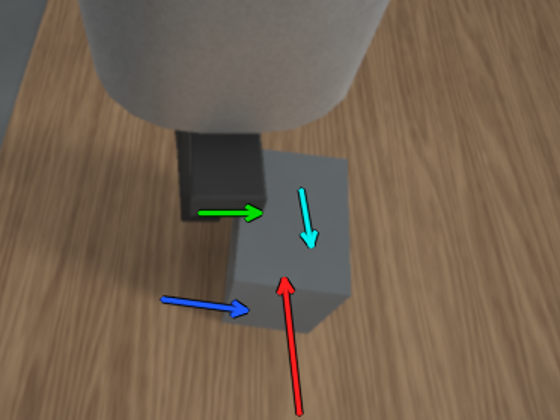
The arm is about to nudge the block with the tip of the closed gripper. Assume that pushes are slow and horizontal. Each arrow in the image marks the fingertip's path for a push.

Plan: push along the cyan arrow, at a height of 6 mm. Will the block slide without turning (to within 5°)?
No.
